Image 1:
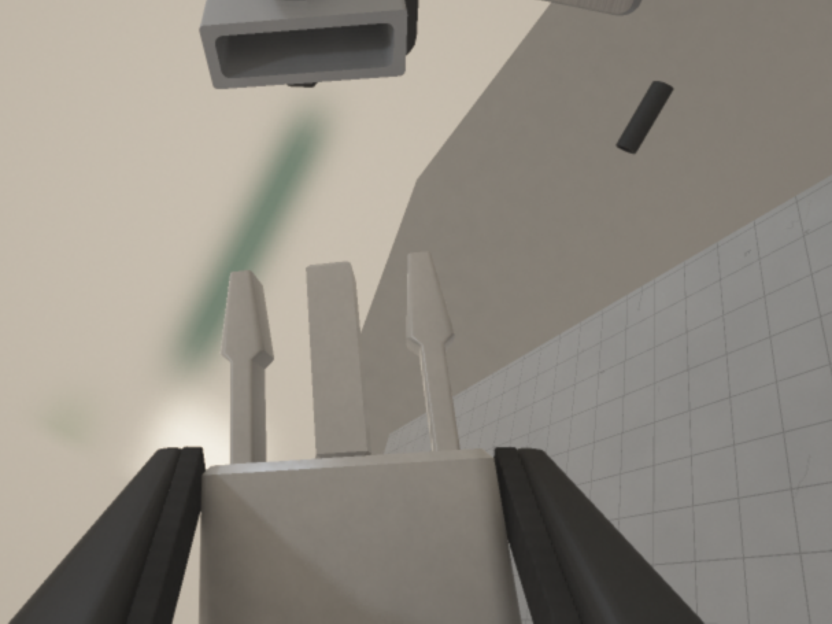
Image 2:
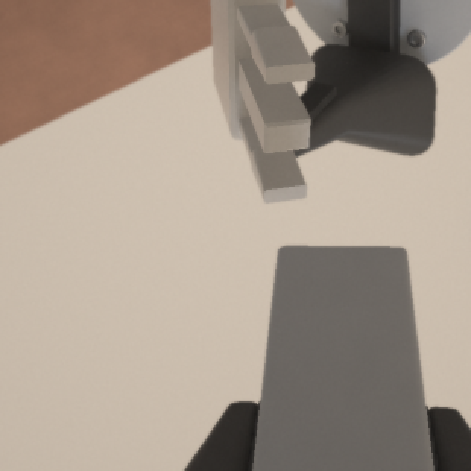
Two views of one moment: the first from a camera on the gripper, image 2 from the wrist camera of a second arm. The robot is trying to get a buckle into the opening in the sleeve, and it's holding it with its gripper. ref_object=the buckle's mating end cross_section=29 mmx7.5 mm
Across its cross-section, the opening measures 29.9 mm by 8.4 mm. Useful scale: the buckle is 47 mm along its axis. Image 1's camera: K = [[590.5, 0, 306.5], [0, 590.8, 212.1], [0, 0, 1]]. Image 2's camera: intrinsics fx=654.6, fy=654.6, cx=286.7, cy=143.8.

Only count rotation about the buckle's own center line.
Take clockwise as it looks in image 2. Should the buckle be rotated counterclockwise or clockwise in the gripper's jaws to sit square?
Counterclockwise

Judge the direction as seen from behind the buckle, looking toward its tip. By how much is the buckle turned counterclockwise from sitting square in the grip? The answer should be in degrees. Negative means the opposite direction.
6
